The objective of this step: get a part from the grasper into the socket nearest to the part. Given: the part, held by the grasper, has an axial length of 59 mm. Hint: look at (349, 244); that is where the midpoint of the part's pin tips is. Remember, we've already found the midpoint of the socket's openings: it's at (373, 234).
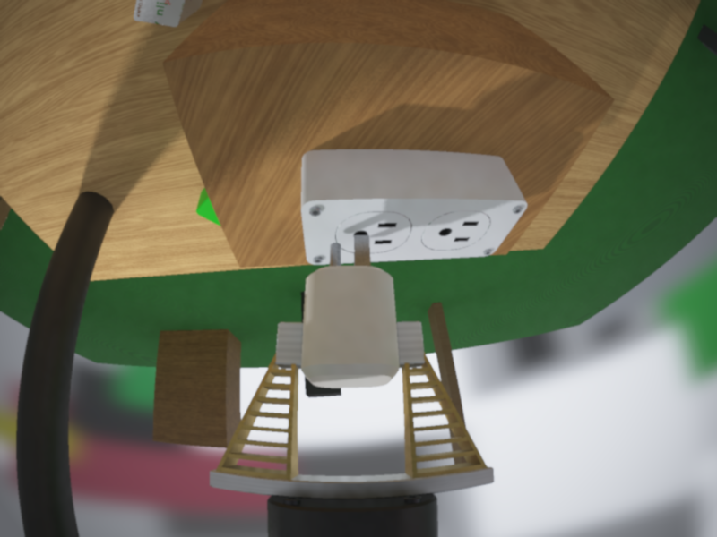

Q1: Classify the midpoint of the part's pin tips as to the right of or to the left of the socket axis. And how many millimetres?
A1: Left, 11.3 mm
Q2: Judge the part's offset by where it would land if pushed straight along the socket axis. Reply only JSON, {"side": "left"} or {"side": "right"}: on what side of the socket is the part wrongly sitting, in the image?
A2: {"side": "left"}
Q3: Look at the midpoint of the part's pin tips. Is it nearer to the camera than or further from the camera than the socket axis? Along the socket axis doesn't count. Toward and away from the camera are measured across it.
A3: Nearer
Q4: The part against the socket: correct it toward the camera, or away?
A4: away
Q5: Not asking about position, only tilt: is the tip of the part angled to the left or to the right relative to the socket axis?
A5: Right
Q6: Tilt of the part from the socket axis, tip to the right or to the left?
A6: Right
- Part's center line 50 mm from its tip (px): (350, 359)
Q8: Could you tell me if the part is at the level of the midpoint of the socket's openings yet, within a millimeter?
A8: No
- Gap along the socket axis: 5.1 mm
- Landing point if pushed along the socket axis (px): (348, 235)
